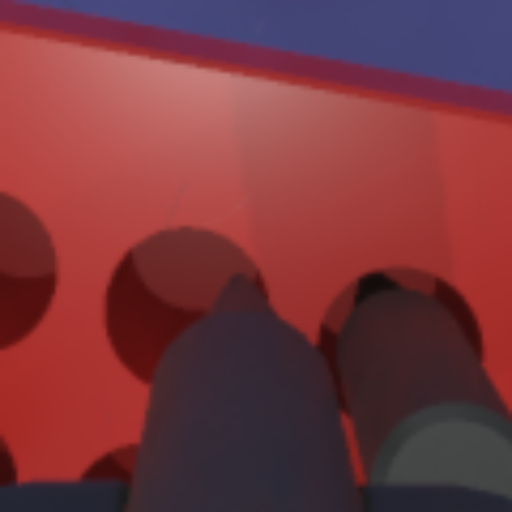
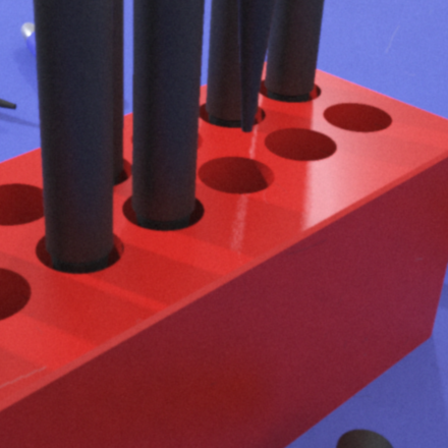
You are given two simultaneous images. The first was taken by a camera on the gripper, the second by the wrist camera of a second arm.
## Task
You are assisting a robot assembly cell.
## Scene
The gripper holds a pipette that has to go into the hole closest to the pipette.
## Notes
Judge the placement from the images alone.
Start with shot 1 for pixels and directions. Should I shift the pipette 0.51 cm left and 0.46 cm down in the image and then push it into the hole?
Yes. It's already straight, so go ahead.
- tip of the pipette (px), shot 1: (240, 284)
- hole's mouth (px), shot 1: (186, 310)
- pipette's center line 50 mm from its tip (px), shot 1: (242, 415)
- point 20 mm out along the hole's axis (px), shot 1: (179, 352)
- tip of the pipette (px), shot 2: (246, 130)
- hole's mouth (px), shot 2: (236, 174)
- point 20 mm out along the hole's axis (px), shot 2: (243, 83)
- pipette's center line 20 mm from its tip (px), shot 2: (254, 29)
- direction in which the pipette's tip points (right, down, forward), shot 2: [-0.02, 0.84, 0.54]
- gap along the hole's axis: 1.34 cm
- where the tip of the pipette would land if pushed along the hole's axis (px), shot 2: (241, 191)
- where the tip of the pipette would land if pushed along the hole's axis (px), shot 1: (240, 261)

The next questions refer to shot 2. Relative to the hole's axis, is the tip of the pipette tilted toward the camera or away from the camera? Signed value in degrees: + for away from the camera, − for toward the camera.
0
